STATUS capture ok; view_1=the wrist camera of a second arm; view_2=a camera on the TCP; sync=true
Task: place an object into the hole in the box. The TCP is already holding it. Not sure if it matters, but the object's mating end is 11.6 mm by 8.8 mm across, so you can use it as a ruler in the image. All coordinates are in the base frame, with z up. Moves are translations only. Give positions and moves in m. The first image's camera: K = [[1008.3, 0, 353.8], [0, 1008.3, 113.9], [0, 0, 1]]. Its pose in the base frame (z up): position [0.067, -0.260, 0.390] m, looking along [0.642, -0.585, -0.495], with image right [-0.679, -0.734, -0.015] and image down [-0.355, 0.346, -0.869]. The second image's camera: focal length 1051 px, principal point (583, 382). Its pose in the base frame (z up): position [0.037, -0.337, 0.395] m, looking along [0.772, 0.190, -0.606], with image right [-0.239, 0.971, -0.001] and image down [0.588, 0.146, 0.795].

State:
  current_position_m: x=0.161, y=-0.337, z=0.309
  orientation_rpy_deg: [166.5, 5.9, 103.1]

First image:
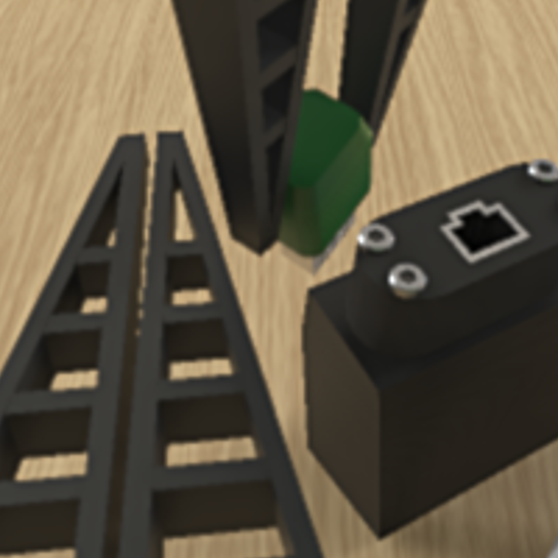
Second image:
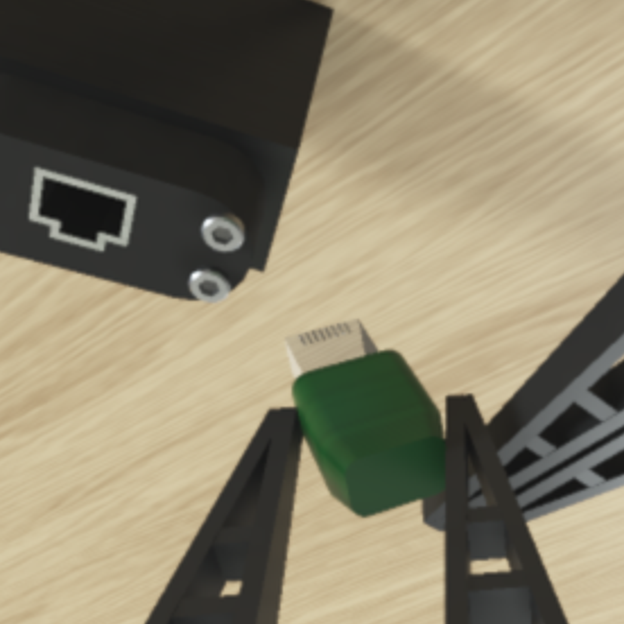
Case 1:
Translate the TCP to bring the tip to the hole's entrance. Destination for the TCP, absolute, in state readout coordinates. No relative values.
x=0.159, y=-0.377, z=0.291
